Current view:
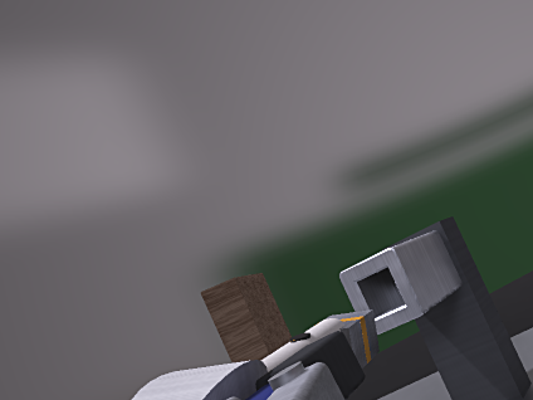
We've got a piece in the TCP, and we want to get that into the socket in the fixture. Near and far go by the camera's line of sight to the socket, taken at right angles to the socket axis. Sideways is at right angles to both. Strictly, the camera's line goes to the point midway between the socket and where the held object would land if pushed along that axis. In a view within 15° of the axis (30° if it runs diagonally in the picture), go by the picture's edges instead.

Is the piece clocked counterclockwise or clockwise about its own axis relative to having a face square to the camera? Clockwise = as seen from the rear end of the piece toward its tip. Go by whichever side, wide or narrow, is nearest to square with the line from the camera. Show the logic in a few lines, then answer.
Across its tip, its midline runs from [361, 314] to [365, 339]
Square to the camera, that would run from [355, 317] to [371, 336]
So it's rolled about 31° clockwise
=> clockwise
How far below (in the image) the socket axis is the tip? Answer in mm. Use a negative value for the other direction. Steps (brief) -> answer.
Tip at [363, 326], socket at [379, 294]
Gap along the axis ≈ 11.9 mm
Pushed straight in, it lands at [386, 312]
Its miss has a component of 19.4 px down in the image
Scale that way ≈ 2.8 px/mm
Offset = 19.4 / 2.8 = 6.9 mm
=> 6.9
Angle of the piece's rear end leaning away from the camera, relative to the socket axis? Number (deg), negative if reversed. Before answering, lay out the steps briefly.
Tip at [363, 326]
10 mm back along its center line: [347, 339]
If it were straight, that would be at [339, 341]
The difference has a component of 6.1 px towards the camera
At about 2.65 px/mm, that's 6.1 / 2.65 = 2.3 mm
Its rear end leans asin(2.3 / 10) = 13° that way, so its tip points away from the camera
=> -13
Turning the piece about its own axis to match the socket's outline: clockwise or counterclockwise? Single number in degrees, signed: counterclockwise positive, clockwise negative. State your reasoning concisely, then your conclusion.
Across its tip, its midline runs from [361, 314] to [365, 339]
Matched to the socket, that would run from [357, 315] to [368, 337]
So it's rolled about 18° clockwise
=> 18
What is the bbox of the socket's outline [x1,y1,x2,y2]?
[355, 267, 404, 319]
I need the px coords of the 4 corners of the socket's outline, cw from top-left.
[355, 282], [386, 267], [404, 305], [372, 319]
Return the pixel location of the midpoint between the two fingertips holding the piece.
[282, 388]
